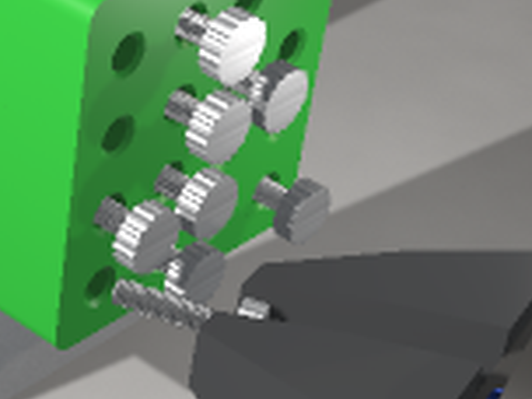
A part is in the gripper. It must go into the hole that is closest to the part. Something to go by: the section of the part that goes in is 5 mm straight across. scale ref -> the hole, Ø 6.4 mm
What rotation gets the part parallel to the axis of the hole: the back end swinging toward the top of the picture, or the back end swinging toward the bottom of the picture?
down
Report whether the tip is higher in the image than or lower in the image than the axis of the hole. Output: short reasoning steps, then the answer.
Tip at (116, 290), hole at (99, 287)
Gap along the axis ≈ 3.0 mm
Pushed straight in, it lands at (103, 282)
Its miss has a component of 5.9 px toward the top of the picture
Scale that way ≈ 5.78 px/mm
Offset = 5.9 / 5.78 = 1.0 mm
=> higher
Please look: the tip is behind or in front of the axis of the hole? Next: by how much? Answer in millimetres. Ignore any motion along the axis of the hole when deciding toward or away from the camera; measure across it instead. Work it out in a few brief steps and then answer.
Tip at (116, 290), hole at (99, 287)
Gap along the axis ≈ 3.0 mm
Pushed straight in, it lands at (103, 282)
Its miss has a component of 0.1 px away from the viewer
Scale that way ≈ 2.88 px/mm
Offset = 0.1 / 2.88 = 0.0 mm
=> 0.0 mm
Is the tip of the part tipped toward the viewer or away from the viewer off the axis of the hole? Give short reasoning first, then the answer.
If it were straight, the part would be seen about 61° from end-on
It's seen about 81° from end-on
Its back end leans 81 - 61 = 20° away from the viewer, so its tip points toward the viewer
=> toward
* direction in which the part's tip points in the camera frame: [-0.92, -0.32, 0.23]
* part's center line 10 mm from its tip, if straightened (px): (159, 317)
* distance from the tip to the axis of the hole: 1.0 mm
